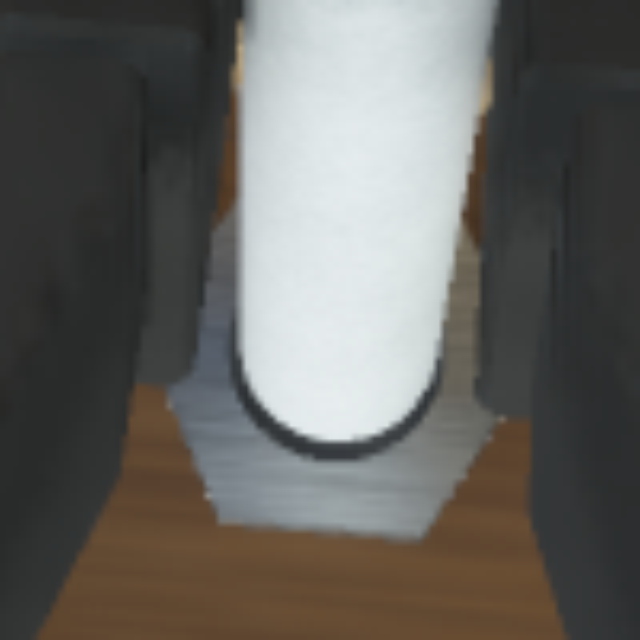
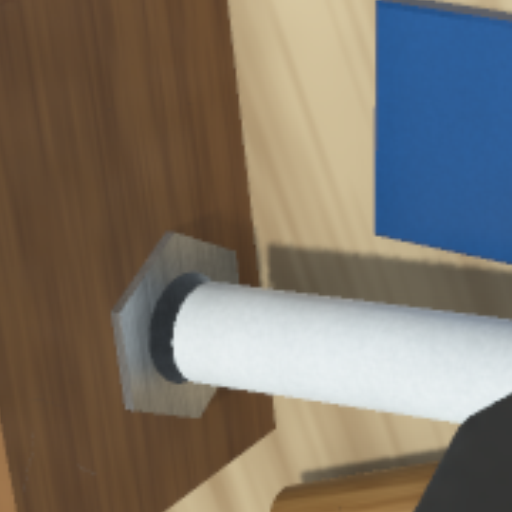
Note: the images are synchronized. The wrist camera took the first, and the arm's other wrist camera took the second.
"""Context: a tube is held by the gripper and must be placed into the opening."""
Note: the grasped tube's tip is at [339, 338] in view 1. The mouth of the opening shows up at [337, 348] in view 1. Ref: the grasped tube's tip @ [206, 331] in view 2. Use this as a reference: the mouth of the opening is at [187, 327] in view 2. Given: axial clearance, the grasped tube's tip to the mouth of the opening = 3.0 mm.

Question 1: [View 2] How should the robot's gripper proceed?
It's lined up and straight, so guide it straight in.
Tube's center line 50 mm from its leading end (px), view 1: [368, 15]
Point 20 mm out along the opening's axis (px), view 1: [347, 239]
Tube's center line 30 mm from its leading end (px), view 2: [430, 363]
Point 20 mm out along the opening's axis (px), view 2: [331, 347]
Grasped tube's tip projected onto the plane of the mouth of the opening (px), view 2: [185, 329]
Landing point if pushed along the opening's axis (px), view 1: [338, 353]
